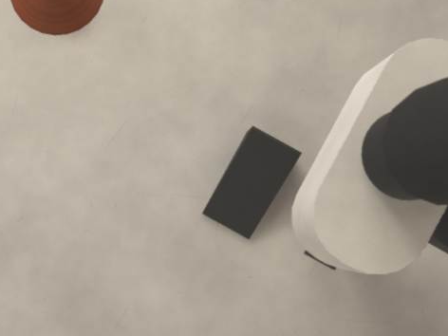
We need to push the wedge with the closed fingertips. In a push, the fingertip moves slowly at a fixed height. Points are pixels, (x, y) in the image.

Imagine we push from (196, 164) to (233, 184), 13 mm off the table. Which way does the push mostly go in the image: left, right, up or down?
right

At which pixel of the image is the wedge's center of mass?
(256, 172)

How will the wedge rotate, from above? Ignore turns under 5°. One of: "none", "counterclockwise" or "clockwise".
counterclockwise
